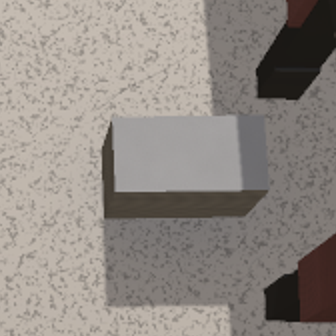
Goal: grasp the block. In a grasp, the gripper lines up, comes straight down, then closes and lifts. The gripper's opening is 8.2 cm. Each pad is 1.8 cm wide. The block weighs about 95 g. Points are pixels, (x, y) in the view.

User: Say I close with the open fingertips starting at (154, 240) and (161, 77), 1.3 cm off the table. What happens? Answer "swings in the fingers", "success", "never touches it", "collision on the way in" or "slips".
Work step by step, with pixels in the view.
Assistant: Way in: clear.
The fingers overlap it by 3.1 cm from their tips.
Width at the pads: 3.5 cm
Once gripped, the pads press on it head-on.
Weight: about 95 g
Center of mass: (181, 168), 1.0 cm horizontally from the middle of where it's gripped
The pads can hold that.
Answer: success
